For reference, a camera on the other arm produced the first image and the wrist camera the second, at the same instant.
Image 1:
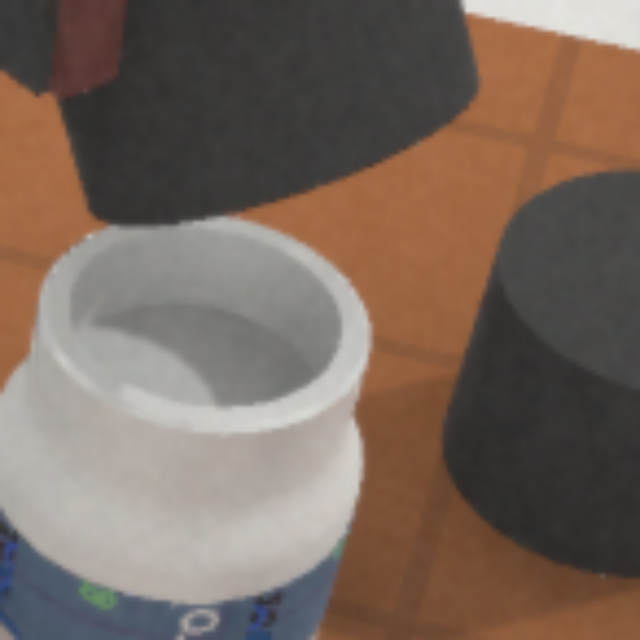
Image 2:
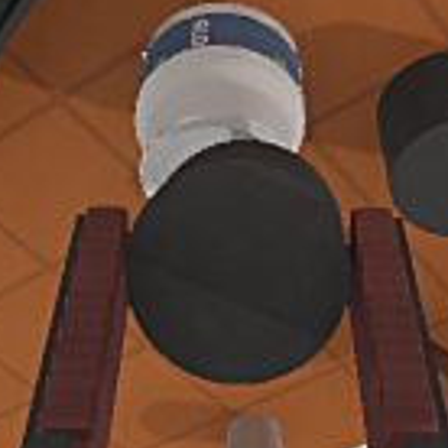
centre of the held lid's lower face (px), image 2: (246, 235)
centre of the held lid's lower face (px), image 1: (280, 147)
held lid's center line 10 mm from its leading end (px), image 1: (252, 37)
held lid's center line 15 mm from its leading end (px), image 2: (240, 257)
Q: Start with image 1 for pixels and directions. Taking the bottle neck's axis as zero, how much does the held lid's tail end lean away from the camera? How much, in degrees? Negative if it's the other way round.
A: 20
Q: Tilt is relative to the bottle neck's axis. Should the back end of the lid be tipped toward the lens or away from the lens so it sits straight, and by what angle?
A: Toward the lens, 20°
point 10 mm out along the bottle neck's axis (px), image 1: (224, 226)
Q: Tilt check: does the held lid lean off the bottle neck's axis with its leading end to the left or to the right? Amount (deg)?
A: right, 27 degrees
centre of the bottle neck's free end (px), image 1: (205, 315)
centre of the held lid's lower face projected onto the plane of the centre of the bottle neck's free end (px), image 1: (247, 291)
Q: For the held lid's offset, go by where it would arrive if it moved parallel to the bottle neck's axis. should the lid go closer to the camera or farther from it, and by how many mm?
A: closer to the camera, 4.4 mm
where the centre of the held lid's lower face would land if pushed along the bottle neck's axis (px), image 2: (246, 174)
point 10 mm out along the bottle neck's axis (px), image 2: (216, 213)
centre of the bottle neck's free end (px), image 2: (217, 176)
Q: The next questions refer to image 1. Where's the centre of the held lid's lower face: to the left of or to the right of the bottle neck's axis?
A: right
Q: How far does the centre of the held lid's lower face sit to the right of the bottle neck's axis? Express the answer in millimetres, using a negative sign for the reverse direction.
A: 3.3
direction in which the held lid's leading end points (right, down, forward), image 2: [0.08, -0.02, 1.00]
